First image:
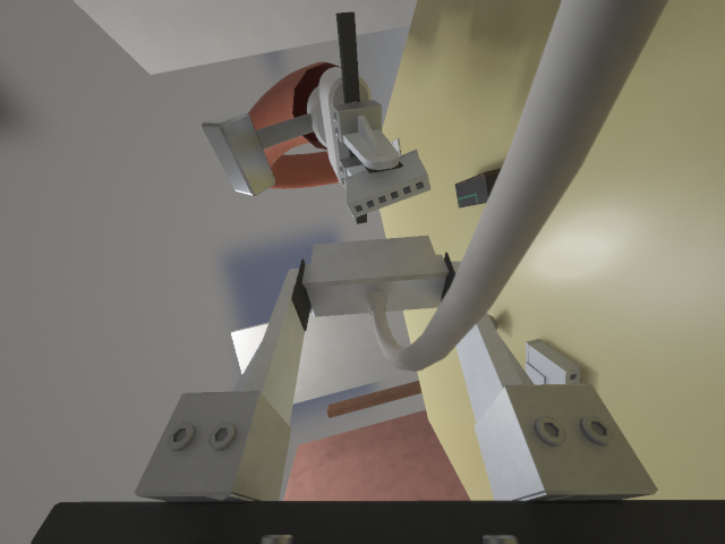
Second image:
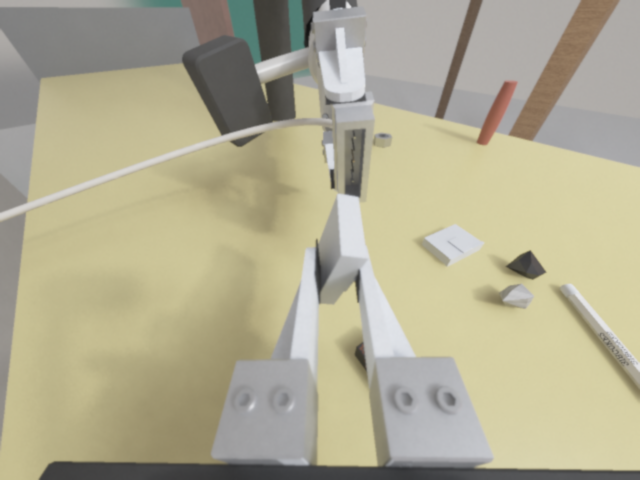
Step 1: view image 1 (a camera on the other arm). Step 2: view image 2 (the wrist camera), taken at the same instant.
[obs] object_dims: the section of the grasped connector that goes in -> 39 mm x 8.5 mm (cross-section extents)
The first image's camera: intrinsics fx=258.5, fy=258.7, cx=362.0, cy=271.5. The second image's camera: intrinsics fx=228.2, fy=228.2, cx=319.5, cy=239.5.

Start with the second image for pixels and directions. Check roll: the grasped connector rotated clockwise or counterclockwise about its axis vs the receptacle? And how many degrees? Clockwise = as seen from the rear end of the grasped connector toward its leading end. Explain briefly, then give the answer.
Across its leading end, its midline runs from (325, 225) to (343, 227)
Matched to the receptacle, that would run from (324, 226) to (343, 225)
So it's rolled about 18° clockwise
Answer: 18° clockwise
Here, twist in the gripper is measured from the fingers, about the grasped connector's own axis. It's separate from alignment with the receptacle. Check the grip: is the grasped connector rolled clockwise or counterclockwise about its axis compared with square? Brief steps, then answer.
Across its leading end, its midline runs from (325, 225) to (343, 227)
Square in the fingers, that would run from (324, 226) to (343, 225)
So it's rolled about 18° clockwise
Answer: clockwise
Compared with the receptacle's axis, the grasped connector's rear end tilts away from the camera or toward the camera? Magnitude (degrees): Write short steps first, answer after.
If it were straight, the grasped connector would be seen about 50° from end-on
It's seen about 50° from end-on
Its rear end leans 50 - 50 = 0°
Answer: 0°
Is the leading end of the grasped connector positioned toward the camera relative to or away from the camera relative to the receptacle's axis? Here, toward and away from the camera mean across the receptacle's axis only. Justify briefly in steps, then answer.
The second image: leading end at (334, 226), receptacle at (353, 168)
The first image: leading end at (388, 197), receptacle at (371, 254)
Let g be the gap along the axis, d the offset away from the second image's camera, and s the offset to the right in the second image
s ≈ -11.6 mm
In the second image it looks 23.2 mm out along the axis: 0.6 g + 0.8 d + 0.07 s = 23.2
In the first image it looks 10.7 mm across the axis (right is positive): 0.99 d - 0.11 s = 10.7
Solving: g = 27.3 mm, d = 9.5 mm
Answer: away
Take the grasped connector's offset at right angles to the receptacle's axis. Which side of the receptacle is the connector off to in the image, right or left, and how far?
Left, 11.6 mm
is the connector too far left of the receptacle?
yes
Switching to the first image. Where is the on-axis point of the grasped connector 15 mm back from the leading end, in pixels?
(384, 183)
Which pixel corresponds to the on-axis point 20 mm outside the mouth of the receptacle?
(368, 227)
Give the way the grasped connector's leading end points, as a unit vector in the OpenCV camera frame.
[0.05, 0.69, -0.72]
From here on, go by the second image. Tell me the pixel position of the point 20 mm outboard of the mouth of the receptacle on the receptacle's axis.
(357, 197)
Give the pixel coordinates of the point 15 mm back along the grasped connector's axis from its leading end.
(335, 254)
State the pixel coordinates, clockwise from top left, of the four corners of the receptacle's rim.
(344, 130), (366, 128), (360, 198), (344, 199)
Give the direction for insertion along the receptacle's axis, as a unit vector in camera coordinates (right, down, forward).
[0.00, -0.80, 0.60]
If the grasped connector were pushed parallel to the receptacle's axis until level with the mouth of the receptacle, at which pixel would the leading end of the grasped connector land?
(332, 186)
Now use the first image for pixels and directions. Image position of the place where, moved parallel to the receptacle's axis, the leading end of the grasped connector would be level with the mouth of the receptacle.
(396, 231)
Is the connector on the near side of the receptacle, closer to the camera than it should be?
Yes
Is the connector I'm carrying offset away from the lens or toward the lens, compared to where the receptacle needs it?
It's offset toward the lens.
